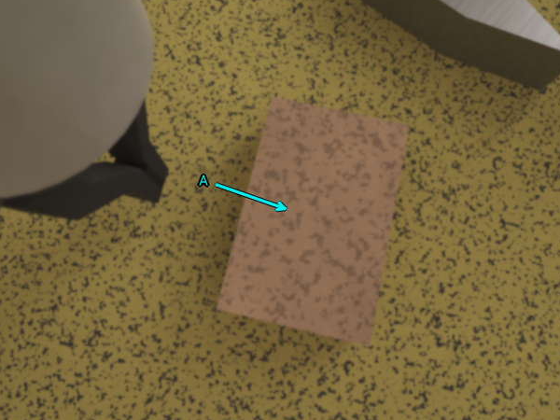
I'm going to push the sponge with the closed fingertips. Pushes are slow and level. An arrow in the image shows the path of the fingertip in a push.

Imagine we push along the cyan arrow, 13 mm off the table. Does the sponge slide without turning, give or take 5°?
Yes.
